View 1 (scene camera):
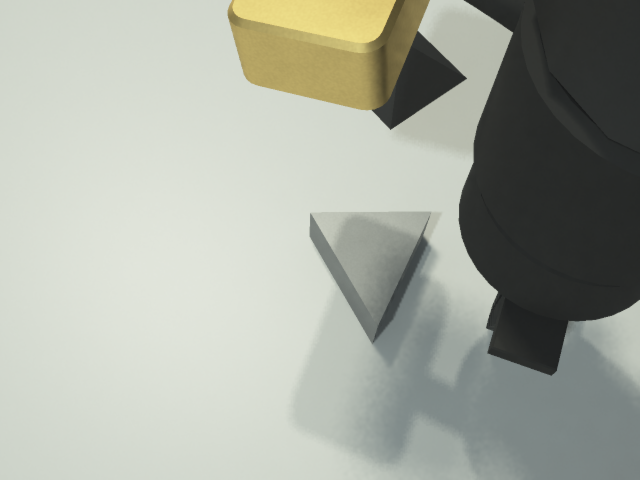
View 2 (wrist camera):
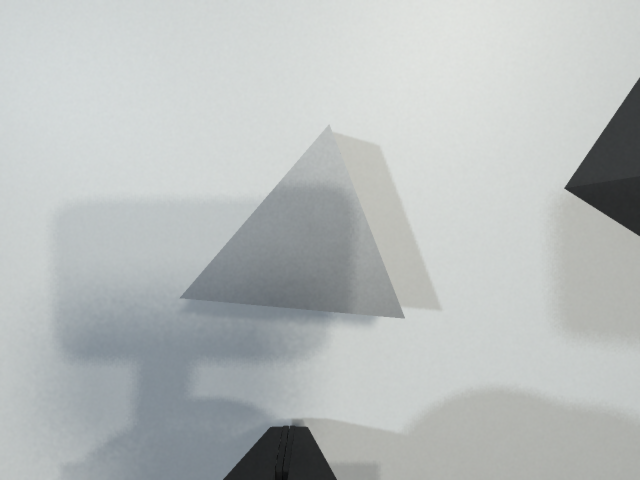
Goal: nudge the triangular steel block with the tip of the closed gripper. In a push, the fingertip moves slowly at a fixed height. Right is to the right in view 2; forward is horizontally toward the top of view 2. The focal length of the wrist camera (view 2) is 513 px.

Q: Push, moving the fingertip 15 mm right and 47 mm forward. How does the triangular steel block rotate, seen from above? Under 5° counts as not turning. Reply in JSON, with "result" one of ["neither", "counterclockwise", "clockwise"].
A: {"result": "counterclockwise"}
